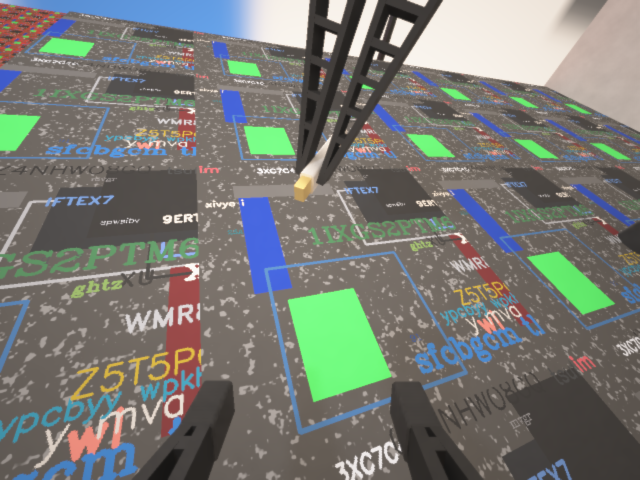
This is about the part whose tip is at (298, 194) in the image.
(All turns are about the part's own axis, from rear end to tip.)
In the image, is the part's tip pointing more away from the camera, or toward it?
Toward

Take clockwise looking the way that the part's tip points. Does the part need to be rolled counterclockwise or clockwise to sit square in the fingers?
Counterclockwise
